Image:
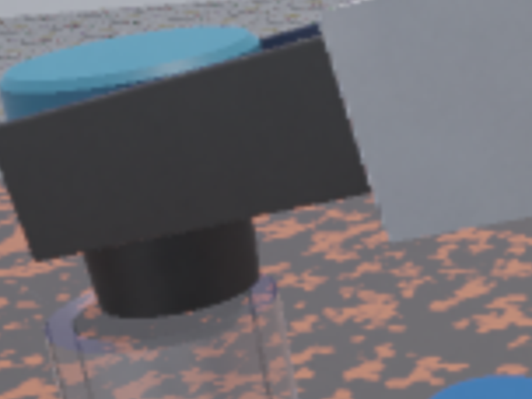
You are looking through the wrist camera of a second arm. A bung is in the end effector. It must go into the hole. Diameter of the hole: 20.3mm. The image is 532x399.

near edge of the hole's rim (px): (168, 337)
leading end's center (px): (180, 289)
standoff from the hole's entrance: 2.4 mm
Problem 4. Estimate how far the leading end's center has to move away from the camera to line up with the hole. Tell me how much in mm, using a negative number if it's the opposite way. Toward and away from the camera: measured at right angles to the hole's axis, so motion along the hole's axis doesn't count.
2.3
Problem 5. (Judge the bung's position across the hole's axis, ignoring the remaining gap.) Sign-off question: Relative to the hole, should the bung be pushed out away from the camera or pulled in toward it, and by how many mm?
Out away from the camera, 2.3 mm
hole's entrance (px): (162, 307)
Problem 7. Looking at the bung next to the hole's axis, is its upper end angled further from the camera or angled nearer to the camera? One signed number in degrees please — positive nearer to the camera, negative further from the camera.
-2
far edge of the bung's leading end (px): (175, 268)
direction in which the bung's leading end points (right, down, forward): [0.13, 0.93, 0.34]
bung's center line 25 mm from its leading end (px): (132, 68)
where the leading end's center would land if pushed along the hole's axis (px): (184, 309)
